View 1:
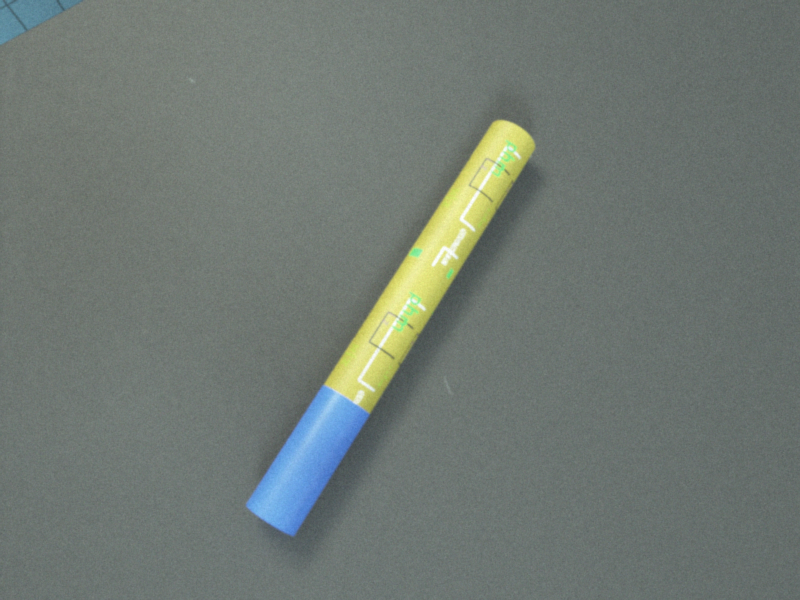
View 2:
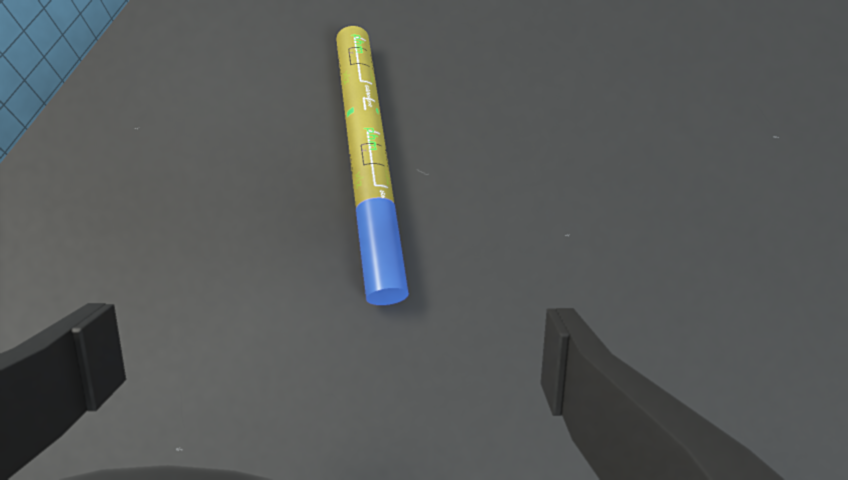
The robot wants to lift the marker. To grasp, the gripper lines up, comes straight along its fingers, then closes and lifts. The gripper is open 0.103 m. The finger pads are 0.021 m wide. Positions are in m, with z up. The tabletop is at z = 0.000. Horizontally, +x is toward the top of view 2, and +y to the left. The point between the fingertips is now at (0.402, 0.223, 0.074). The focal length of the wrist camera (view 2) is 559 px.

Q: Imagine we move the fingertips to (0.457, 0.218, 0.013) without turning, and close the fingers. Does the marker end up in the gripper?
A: Yes.
